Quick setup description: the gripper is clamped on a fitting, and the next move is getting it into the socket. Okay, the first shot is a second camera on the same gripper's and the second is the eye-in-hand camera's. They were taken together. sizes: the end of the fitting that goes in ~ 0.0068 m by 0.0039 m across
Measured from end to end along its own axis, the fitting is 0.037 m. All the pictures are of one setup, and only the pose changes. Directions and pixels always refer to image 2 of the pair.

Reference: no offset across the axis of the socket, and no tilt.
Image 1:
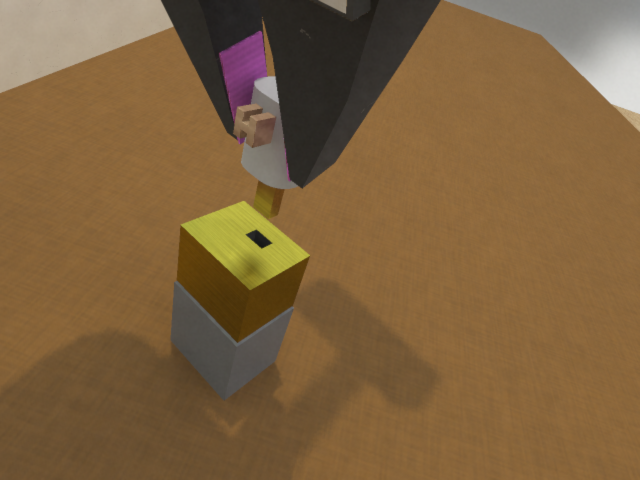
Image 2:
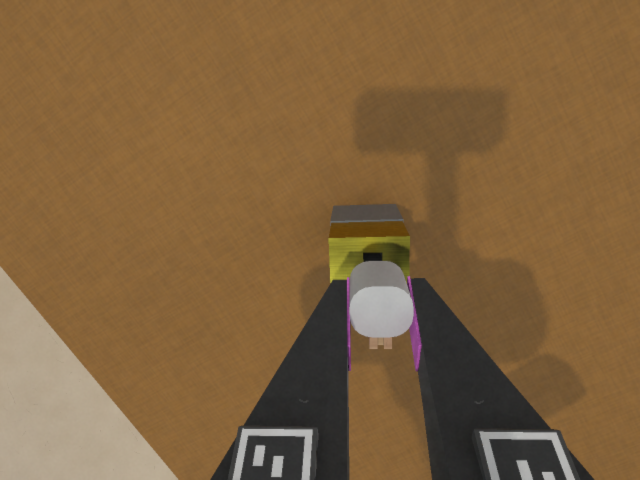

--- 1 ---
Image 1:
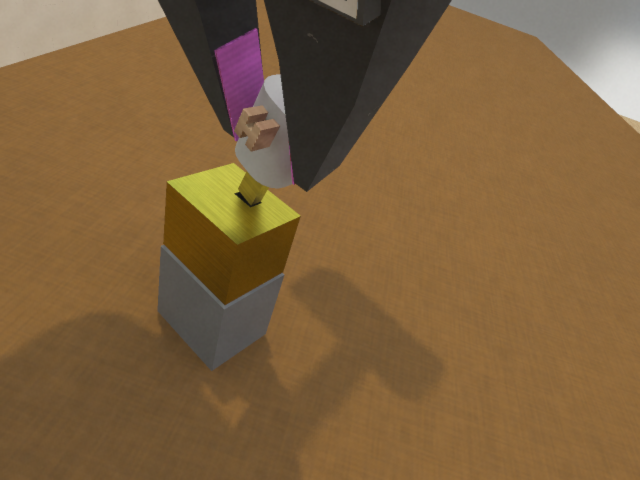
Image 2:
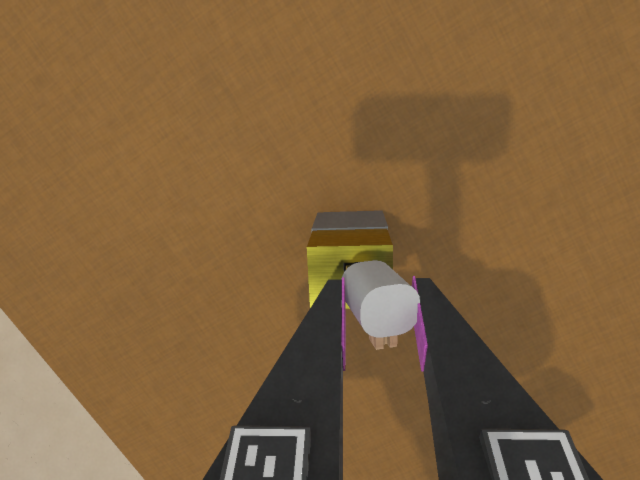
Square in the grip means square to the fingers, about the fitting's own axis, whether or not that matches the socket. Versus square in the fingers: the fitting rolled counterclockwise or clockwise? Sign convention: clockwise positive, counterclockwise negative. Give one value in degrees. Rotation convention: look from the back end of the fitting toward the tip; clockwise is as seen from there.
0
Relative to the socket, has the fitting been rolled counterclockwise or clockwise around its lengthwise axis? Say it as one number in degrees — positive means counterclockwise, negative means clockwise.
0
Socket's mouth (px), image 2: (353, 268)
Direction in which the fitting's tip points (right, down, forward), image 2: [-0.21, -0.26, 0.94]

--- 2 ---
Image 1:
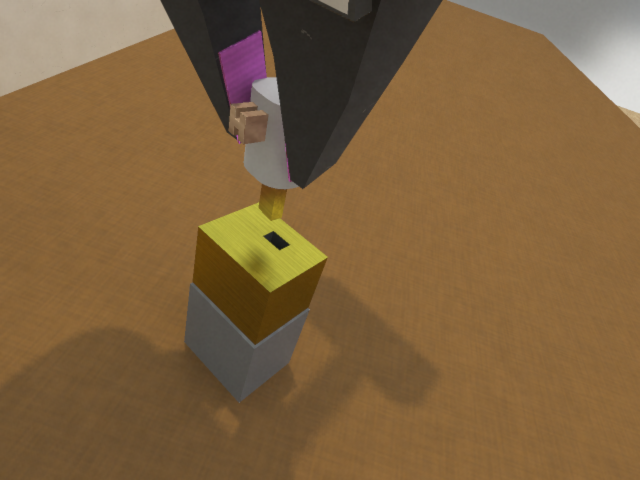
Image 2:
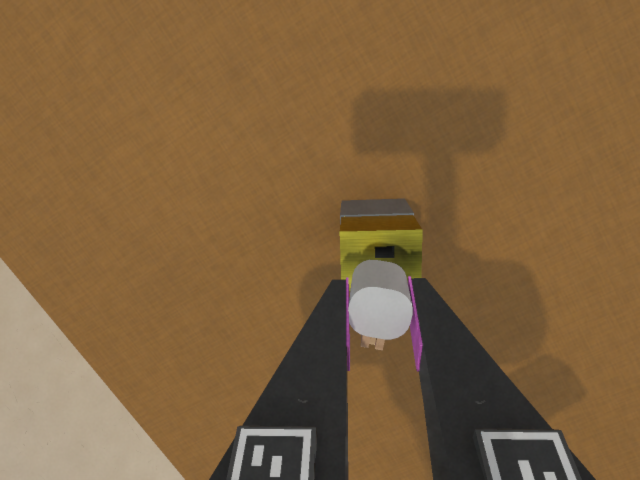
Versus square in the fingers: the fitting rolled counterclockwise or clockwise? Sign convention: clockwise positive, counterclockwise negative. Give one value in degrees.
10
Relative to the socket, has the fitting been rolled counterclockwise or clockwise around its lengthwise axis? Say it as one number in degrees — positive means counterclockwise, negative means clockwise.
-10
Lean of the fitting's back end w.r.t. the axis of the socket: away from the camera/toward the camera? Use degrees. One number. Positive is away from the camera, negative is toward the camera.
1
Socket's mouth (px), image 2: (384, 252)
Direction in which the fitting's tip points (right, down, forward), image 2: [0.12, -0.31, 0.94]

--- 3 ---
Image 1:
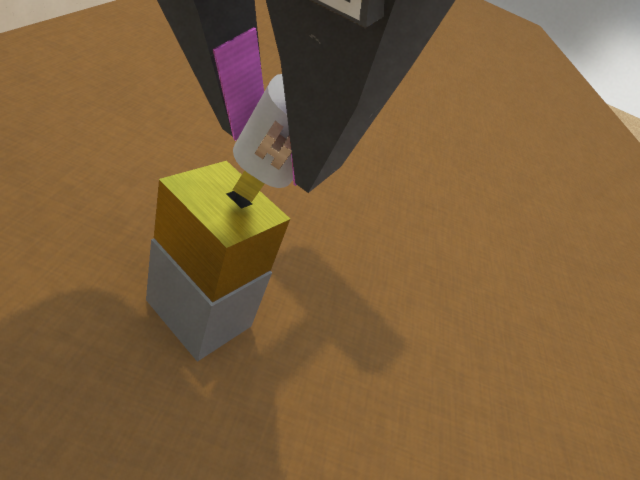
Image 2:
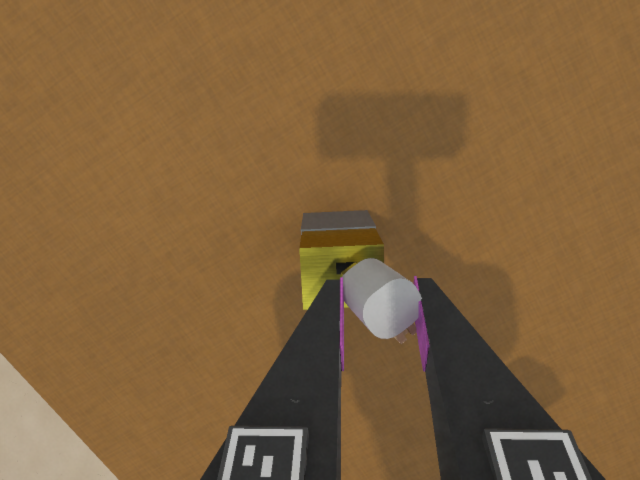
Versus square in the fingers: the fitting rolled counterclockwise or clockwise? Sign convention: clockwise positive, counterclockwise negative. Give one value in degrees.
-31
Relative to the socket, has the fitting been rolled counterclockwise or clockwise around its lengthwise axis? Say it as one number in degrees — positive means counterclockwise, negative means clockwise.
30
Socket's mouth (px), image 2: (346, 268)
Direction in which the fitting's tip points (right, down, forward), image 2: [-0.27, -0.23, 0.93]

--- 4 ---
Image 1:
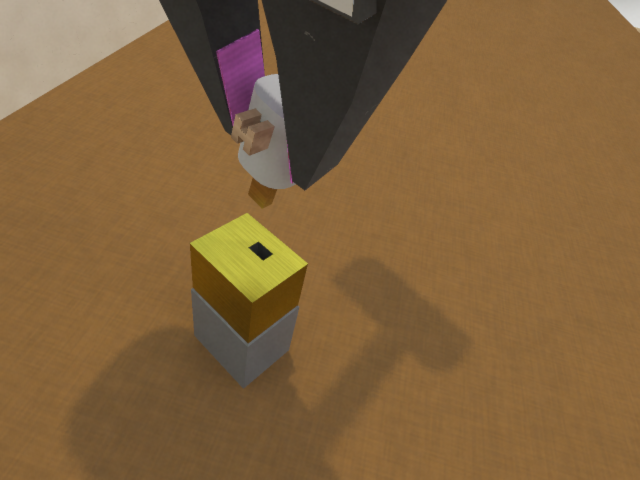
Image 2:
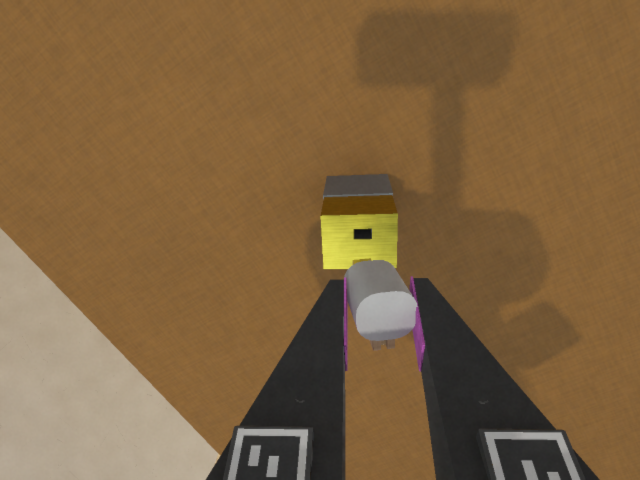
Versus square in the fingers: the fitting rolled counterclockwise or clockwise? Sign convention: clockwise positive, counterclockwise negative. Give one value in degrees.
0
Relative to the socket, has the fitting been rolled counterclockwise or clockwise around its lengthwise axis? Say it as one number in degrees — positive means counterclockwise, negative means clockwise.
0
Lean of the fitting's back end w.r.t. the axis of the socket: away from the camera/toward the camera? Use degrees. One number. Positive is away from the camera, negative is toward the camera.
-2
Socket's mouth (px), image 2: (362, 234)
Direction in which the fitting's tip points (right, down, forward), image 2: [-0.11, -0.37, 0.92]
